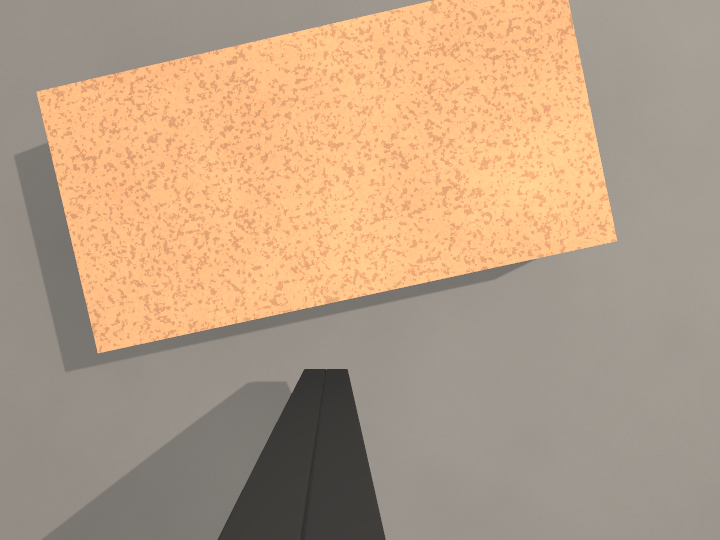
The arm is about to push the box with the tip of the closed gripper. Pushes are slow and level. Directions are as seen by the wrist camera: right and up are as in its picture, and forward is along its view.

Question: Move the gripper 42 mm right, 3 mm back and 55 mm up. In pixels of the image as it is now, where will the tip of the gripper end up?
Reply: (512, 140)

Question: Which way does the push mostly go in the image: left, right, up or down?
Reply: up

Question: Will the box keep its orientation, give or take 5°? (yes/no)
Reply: no

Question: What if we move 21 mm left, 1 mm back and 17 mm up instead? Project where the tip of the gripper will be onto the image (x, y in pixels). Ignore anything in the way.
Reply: (234, 309)

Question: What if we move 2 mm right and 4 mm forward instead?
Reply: (338, 378)

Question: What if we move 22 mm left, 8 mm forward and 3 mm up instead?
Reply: (239, 363)
